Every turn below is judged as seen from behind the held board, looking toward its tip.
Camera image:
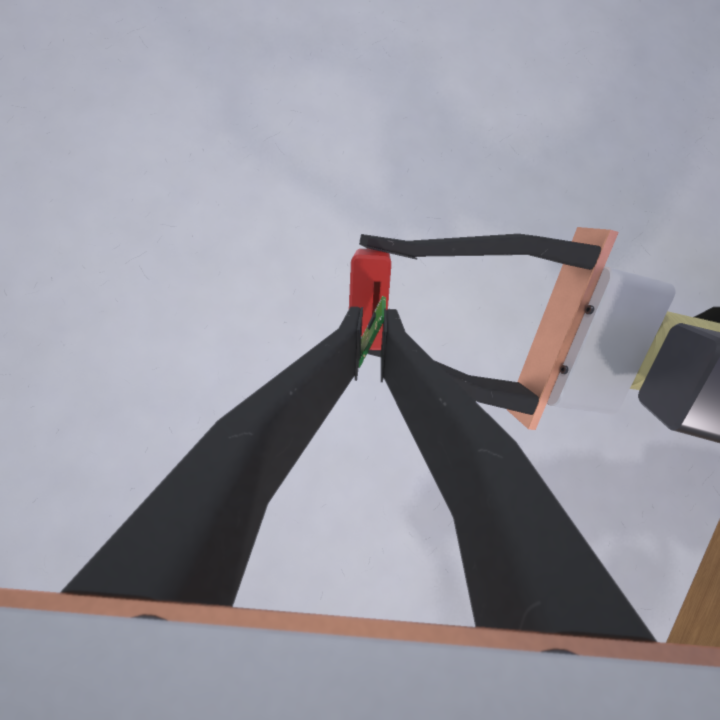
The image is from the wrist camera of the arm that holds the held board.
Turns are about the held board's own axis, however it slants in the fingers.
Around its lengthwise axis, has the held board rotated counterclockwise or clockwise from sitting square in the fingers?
clockwise
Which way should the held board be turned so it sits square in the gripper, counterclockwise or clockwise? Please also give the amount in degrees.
22° counterclockwise
